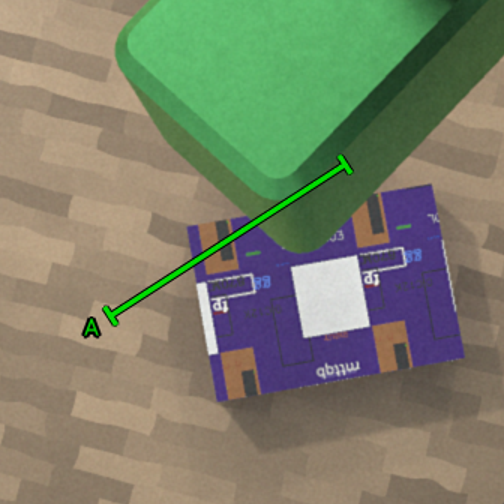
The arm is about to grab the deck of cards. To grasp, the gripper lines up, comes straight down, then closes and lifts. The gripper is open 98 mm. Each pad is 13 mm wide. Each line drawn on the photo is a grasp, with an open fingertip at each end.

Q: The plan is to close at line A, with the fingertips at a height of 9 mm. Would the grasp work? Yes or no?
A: No
